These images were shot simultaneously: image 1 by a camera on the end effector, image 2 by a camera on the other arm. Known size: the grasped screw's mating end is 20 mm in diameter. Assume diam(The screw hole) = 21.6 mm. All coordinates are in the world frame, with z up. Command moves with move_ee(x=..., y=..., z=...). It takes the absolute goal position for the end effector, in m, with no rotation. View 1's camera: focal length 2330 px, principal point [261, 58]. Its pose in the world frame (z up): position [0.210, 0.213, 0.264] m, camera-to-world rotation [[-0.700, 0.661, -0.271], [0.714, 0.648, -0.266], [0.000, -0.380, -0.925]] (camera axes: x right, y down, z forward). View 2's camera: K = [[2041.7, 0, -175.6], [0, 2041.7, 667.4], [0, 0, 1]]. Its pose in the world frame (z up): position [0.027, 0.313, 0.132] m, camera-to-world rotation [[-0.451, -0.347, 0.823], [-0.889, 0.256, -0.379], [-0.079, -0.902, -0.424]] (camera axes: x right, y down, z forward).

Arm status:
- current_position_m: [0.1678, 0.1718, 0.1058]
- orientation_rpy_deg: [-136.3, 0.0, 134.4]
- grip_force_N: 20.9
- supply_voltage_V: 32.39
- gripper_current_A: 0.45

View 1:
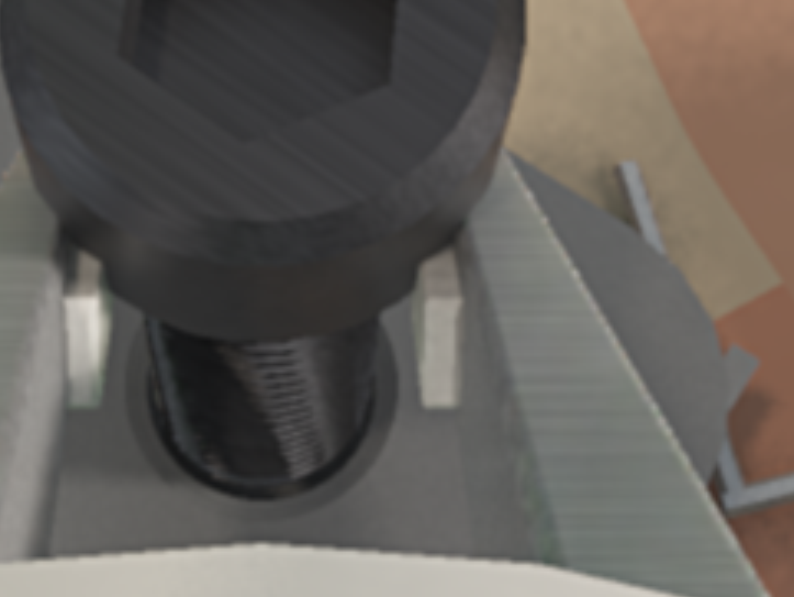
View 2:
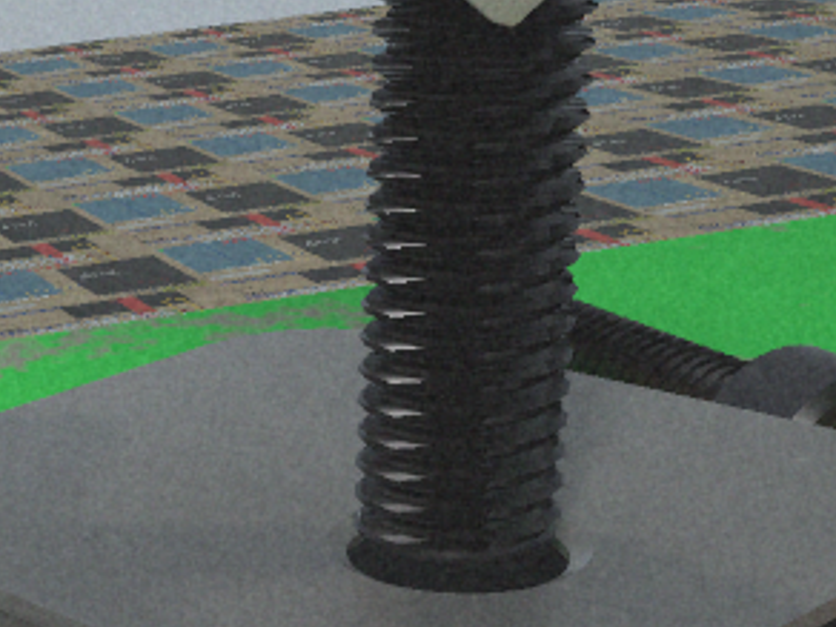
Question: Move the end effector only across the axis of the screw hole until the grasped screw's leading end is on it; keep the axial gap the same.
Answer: move_ee(x=0.1676, y=0.1715, z=0.1058)

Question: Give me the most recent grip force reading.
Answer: 20.9 N

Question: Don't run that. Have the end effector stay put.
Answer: move_ee(x=0.1678, y=0.1718, z=0.1058)
